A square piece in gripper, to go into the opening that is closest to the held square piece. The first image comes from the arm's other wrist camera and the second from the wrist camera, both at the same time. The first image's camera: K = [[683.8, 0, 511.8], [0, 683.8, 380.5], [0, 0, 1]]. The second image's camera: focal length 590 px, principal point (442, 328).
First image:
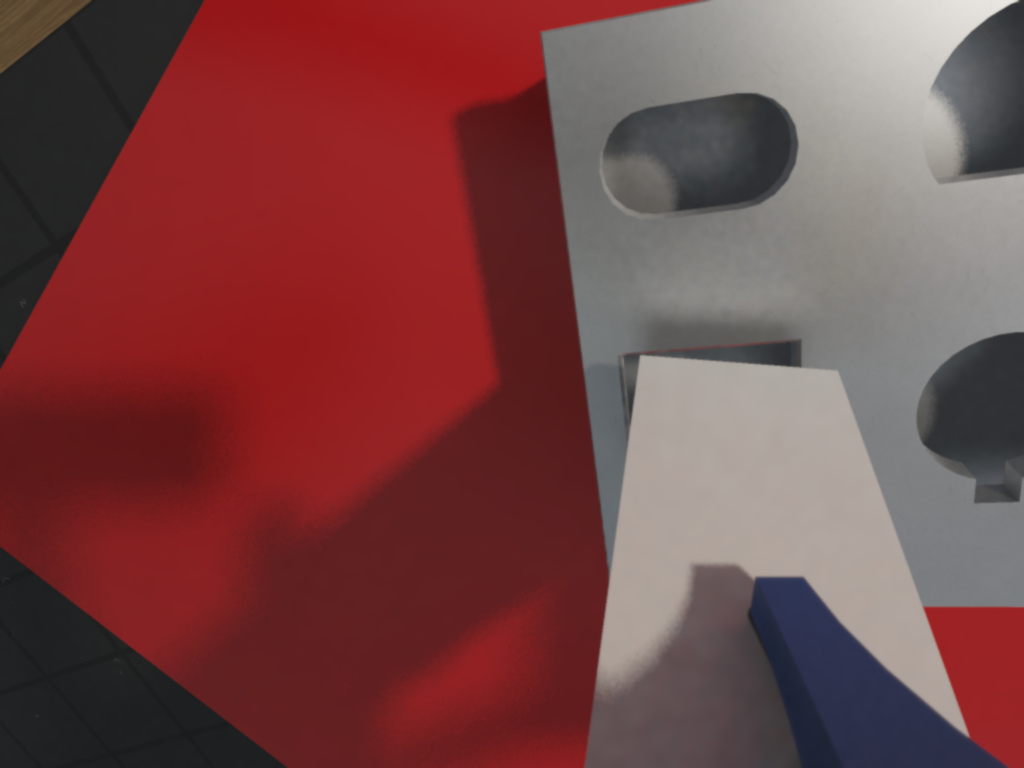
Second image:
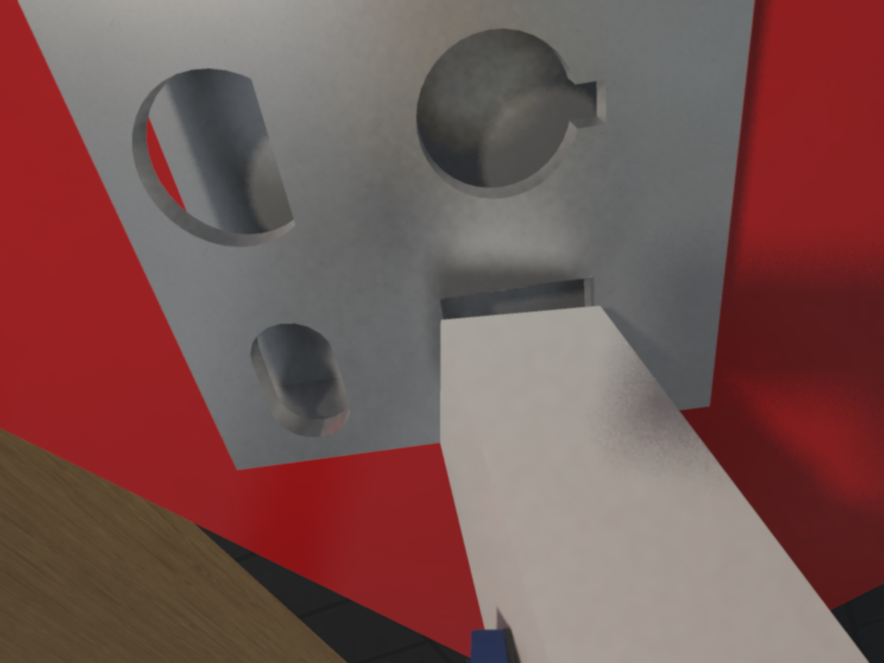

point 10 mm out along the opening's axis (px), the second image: (526, 374)

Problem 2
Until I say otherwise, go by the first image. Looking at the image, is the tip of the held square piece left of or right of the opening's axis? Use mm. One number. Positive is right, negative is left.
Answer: 2.4
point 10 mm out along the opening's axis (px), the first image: (714, 445)

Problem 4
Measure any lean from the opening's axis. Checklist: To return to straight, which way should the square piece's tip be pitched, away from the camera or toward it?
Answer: The tip should be pitched 7° away from the camera.

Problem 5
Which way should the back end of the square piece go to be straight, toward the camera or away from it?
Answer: Toward the camera, by 7°.
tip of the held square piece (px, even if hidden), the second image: (514, 374)
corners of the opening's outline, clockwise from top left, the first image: (620, 356), (797, 342), (798, 493), (635, 499)
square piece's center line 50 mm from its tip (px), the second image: (588, 540)
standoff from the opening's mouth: 12.0 mm

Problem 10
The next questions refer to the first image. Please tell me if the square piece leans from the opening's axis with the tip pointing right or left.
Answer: right

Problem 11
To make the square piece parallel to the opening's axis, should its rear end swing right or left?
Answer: right

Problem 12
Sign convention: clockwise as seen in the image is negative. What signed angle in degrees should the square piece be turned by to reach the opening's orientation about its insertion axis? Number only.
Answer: 9
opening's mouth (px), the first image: (711, 426)

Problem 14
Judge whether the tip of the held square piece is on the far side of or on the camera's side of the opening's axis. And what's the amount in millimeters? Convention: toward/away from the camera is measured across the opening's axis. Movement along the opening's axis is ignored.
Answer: camera's side, 3.0 mm

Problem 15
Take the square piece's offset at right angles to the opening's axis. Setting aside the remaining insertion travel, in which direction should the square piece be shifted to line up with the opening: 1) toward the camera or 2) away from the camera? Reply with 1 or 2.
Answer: 2
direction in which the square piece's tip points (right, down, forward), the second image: [-0.17, -0.55, 0.82]
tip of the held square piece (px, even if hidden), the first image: (724, 436)
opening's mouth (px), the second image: (521, 352)
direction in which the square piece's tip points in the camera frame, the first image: [0.22, -0.50, 0.83]
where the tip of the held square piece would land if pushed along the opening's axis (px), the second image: (508, 348)
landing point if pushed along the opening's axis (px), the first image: (719, 413)

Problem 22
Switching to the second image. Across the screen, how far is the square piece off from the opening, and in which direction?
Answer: 3.0 mm to the left

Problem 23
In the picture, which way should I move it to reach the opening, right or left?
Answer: right

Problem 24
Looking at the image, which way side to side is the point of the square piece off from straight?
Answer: Left

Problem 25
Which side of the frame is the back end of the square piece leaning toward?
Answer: Right

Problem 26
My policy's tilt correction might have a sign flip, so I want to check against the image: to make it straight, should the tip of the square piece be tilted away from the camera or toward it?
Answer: The tip should be tilted away from the camera.

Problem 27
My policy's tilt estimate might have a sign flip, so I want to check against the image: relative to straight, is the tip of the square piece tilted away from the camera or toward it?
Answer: The tip is tilted toward the camera.
